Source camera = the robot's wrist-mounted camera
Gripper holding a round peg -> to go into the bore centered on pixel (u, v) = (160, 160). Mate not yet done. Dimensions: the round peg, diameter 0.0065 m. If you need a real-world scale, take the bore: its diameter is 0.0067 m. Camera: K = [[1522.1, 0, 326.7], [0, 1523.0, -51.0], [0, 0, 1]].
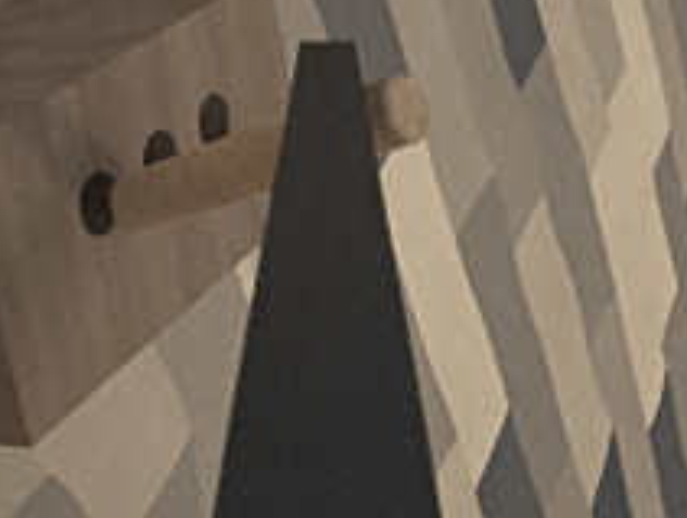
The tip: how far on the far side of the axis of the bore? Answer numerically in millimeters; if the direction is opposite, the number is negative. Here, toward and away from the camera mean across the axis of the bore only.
-6.5

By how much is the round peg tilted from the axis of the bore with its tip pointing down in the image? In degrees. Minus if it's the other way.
14

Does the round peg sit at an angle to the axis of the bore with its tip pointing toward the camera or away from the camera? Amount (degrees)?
away, 12 degrees

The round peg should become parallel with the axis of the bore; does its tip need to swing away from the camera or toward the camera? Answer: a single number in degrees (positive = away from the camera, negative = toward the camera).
-12
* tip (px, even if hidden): (131, 205)
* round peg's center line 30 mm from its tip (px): (343, 130)
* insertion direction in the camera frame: [-0.88, 0.06, 0.48]
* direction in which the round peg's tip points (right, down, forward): [-0.73, 0.33, 0.60]
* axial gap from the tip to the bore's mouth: 1.0 mm
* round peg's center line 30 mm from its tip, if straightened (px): (388, 210)
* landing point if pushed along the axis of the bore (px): (123, 205)
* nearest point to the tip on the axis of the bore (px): (168, 160)
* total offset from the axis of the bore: 8.1 mm
